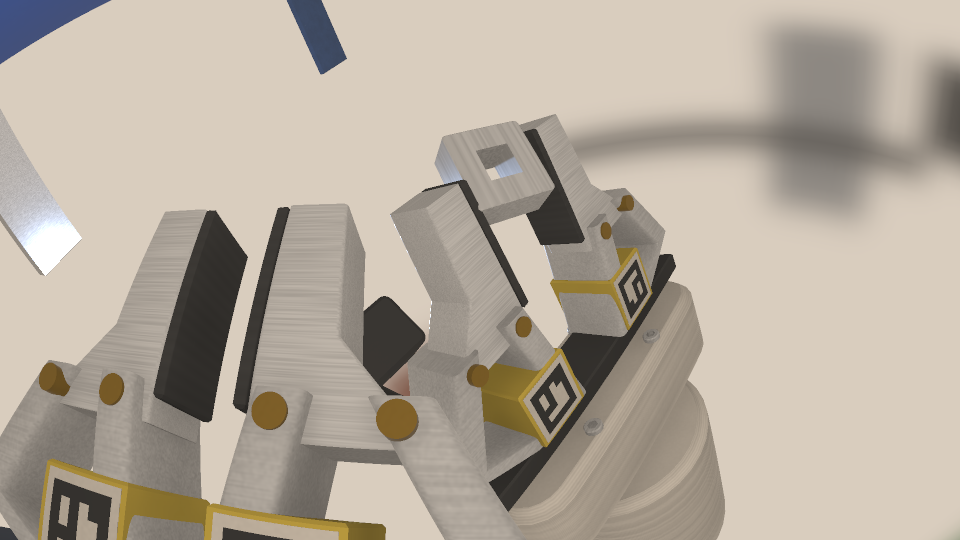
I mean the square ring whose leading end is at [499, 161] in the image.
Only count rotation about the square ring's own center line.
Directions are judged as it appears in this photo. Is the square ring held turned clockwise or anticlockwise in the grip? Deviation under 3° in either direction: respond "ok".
clockwise

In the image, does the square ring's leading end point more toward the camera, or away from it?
toward

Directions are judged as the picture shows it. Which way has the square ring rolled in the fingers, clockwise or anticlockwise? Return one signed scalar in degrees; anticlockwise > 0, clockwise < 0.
-22

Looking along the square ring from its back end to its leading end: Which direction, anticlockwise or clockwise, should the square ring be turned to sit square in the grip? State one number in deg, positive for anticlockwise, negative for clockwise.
-22

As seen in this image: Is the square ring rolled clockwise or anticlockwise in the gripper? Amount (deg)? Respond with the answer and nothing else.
22° clockwise
